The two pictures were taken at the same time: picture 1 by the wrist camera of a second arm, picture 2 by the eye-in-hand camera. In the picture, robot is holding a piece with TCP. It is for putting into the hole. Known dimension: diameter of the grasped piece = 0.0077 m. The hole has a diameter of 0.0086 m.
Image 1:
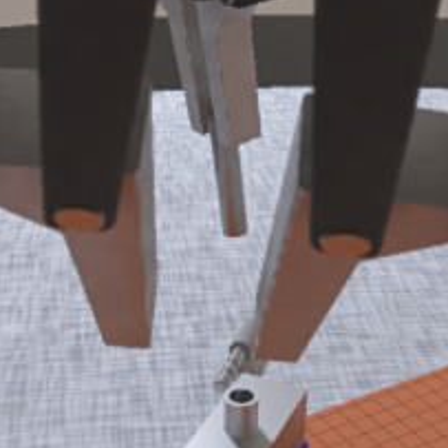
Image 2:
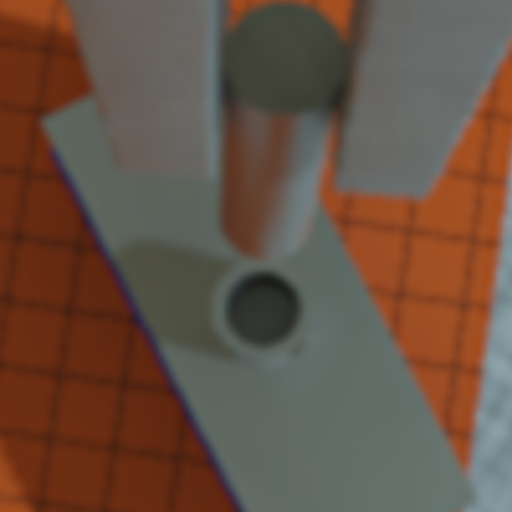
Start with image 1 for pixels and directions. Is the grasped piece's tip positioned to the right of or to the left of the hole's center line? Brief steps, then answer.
Leading end at [235, 231], hole at [241, 396]
Gap along the axis ≈ 59.1 mm
Pushed straight in, it lands at [234, 398]
Its miss has a component of 6.8 px left
Scale that way ≈ 3.05 px/mm
Offset = 6.8 / 3.05 = 2.2 mm
=> Left
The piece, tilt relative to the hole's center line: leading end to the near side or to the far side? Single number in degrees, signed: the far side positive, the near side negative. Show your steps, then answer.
Leading end at [235, 231]
20 mm back along its center line: [227, 169]
If it were straight, that would be at [235, 167]
The difference has a component of 1.2 px to the near side
At about 1.21 px/mm, that's 1.2 / 1.21 = 1.0 mm
Its rear end leans asin(1.0 / 20) = 3° that way, so its leading end points to the far side
=> 3
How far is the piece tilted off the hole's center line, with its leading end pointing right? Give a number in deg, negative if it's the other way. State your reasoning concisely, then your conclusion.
Leading end at [235, 231]
20 mm back along its center line: [227, 169]
If it were straight, that would be at [235, 167]
The difference has a component of 7.8 px left
At about 3.54 px/mm, that's 7.8 / 3.54 = 2.2 mm
Its rear end leans asin(2.2 / 20) = 6° that way, so its leading end points right
=> 6
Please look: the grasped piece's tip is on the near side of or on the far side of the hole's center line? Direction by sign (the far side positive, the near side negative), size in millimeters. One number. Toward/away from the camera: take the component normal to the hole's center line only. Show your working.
Leading end at [235, 231], hole at [241, 396]
Gap along the axis ≈ 59.1 mm
Pushed straight in, it lands at [234, 398]
Its miss has a component of 2.5 px to the near side
Scale that way ≈ 1.73 px/mm
Offset = 2.5 / 1.73 = 1.4 mm
=> -1.4
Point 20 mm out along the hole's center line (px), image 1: [241, 343]
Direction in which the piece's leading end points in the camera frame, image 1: [0.10, 0.76, 0.64]
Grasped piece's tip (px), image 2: [265, 215]
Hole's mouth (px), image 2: [263, 309]
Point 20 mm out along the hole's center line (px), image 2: [262, 292]
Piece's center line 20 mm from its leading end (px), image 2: [274, 145]
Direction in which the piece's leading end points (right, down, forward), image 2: [-0.09, 0.18, 0.98]
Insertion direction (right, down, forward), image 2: [-0.06, 0.06, 1.00]
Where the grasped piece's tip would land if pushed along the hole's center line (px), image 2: [265, 285]
